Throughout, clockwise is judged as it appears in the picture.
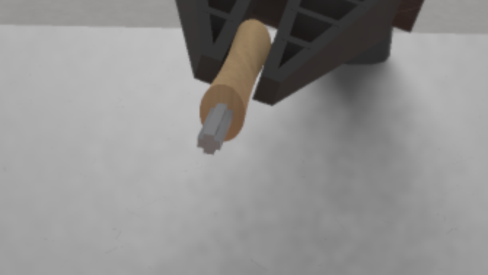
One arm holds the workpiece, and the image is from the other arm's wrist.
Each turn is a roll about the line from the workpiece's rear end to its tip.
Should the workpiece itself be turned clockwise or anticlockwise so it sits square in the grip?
clockwise
